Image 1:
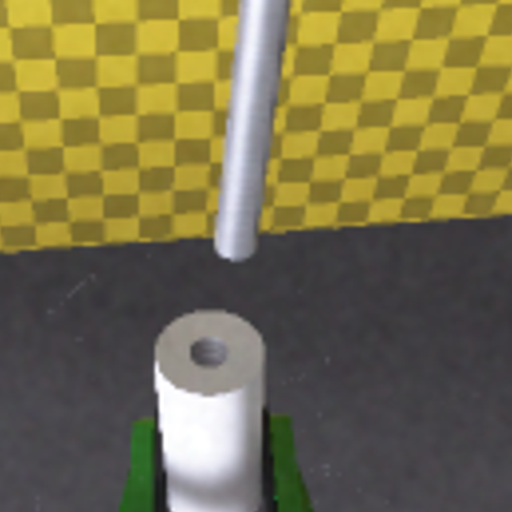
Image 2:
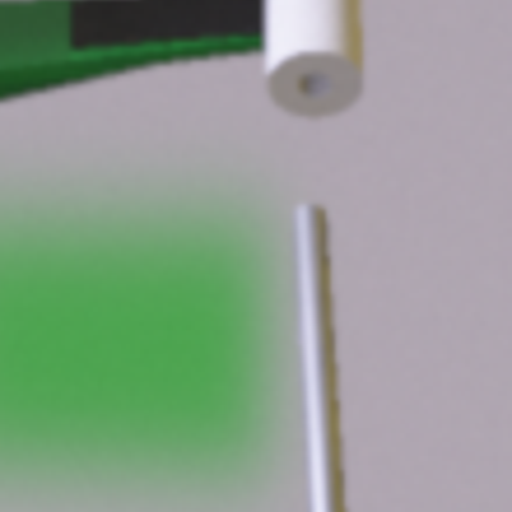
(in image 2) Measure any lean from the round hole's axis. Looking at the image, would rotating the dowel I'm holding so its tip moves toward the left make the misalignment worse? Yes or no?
Yes
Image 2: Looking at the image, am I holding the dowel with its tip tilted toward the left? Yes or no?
Yes
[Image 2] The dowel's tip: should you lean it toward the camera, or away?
away
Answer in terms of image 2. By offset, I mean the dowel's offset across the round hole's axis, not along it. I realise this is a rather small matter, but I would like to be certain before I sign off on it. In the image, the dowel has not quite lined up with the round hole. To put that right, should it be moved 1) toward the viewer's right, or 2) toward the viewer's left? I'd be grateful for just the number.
1
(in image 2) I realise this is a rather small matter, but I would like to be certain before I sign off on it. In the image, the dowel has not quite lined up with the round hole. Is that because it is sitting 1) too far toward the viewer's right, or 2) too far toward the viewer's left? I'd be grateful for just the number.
2
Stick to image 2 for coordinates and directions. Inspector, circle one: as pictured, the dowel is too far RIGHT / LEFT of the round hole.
Left
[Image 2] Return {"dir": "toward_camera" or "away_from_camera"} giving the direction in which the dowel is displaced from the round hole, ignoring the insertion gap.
{"dir": "away_from_camera"}
